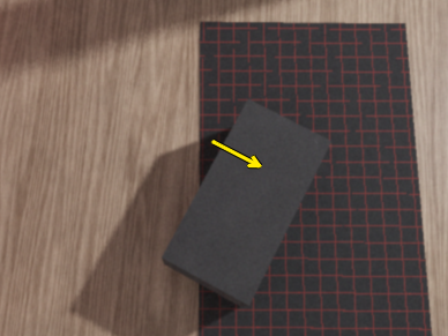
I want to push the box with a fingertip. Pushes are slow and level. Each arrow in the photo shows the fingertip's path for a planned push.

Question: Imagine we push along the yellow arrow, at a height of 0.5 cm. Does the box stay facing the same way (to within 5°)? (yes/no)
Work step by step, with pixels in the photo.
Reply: The push goes from (213, 141) to (259, 165).
In the photo, it goes mostly right.
The center of mass is at (244, 205). Projected to the push's height, it's at (241, 211).
The push's line passes above the center of mass.
Pushing right, above the center of mass, turns it clockwise.
Answer: no
